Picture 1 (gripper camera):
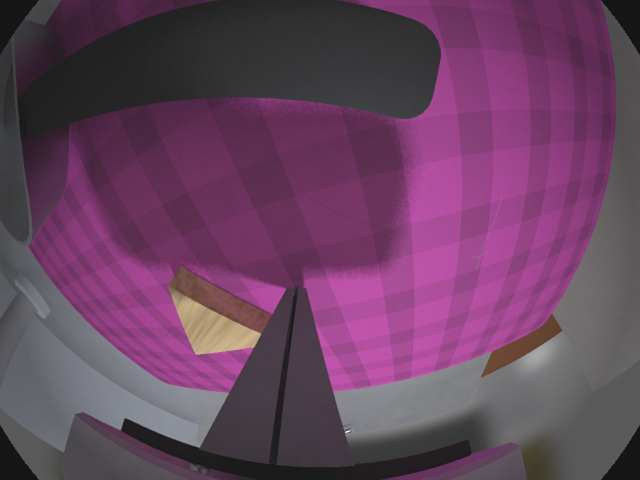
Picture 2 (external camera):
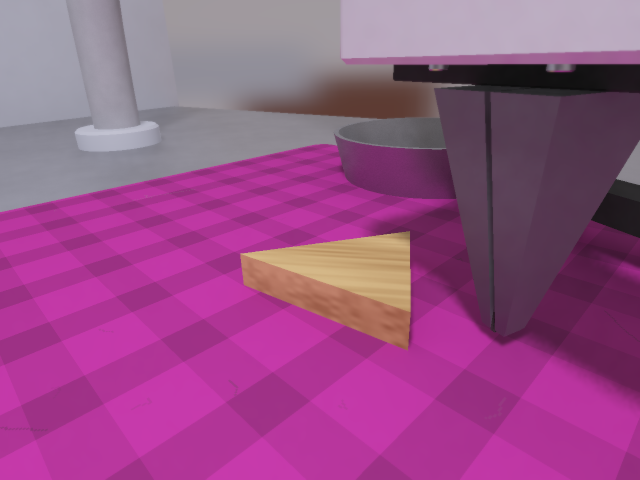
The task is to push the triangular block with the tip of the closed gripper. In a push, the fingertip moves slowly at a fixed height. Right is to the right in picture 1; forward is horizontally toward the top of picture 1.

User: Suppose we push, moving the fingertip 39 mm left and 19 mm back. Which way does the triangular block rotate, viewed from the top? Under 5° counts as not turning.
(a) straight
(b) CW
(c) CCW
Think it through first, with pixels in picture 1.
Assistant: The push goes from [297, 293] to [229, 313].
In picture 1, it goes mostly left.
The center of mass is at [216, 323]. Projected to the push's height, it's at [217, 319].
The push's line passes through the center of mass.
Pushing left, through the center of mass, slides it with almost no turn.
Answer: a
